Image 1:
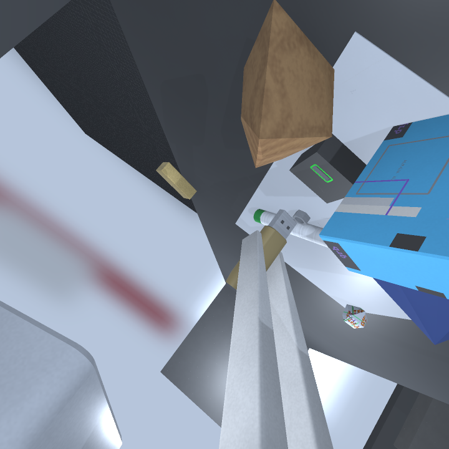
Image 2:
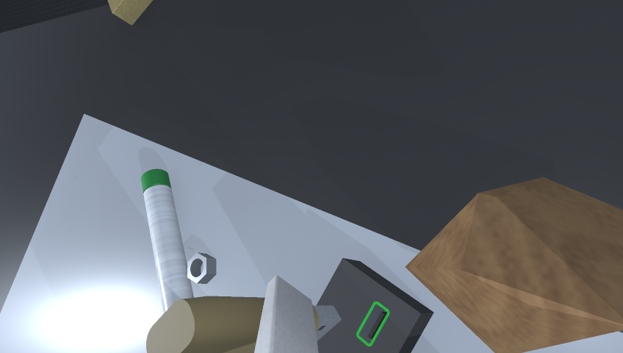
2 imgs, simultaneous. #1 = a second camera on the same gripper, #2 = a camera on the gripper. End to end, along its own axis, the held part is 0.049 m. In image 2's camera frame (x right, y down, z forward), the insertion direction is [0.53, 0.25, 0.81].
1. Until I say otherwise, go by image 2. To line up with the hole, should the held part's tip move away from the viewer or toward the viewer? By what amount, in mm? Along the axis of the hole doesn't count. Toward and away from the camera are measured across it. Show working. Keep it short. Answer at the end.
Image 2: tip at (322, 325), hole at (372, 323)
Image 1: tip at (288, 216), hole at (321, 173)
Let g be the gap along the axis, d the offset away from image 2's camera, and s the offset downward in image 2
s ≈ -1.0 mm
In image 2 it looks 13.4 mm out along the axis: 0.4 g + 0.91 d + 0.01 s = 13.4
In image 1 it looks 28.0 mm out along the axis: 0.85 g + 0.47 d - 0.23 s = 28.0
Solving: g = 32.4 mm, d = 0.5 mm
=> 0.5 mm toward

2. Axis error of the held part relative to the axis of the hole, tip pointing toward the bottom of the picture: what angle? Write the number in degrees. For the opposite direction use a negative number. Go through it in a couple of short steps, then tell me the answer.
Tip at (322, 325)
30 mm back along its center line: (244, 330)
If it were straight, that would be at (251, 333)
The difference has a component of 3.3 px toward the top of the picture
At about 5.01 px/mm, that's 3.3 / 5.01 = 0.7 mm
Its back end leans asin(0.7 / 30) = 1° that way, so its tip points toward the bottom of the picture
=> 1

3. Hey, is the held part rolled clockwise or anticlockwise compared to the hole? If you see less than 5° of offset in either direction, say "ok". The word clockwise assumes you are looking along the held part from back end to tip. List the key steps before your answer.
Across its tip, its midline runs from (318, 318) to (326, 333)
Matched to the hole, that would run from (317, 320) to (328, 330)
So it's rolled about 20° clockwise
=> Clockwise

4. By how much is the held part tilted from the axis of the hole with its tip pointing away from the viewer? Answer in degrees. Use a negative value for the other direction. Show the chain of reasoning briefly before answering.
If it were straight, the held part would be seen about 30° from end-on
It's seen about 34° from end-on
Its back end leans 34 - 30 = 4° away from the viewer, so its tip points toward the viewer
=> -4
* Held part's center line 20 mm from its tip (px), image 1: (267, 245)
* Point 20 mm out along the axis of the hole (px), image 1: (302, 199)
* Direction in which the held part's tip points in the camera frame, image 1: [0.60, -0.79, 0.16]
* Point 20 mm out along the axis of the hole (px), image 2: (345, 326)
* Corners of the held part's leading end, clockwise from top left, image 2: (304, 331), (333, 305), (342, 319), (312, 346)
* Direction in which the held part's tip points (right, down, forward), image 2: [0.58, 0.25, 0.78]
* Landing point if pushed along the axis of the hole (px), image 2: (371, 320)
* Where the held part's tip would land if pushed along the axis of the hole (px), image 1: (319, 173)
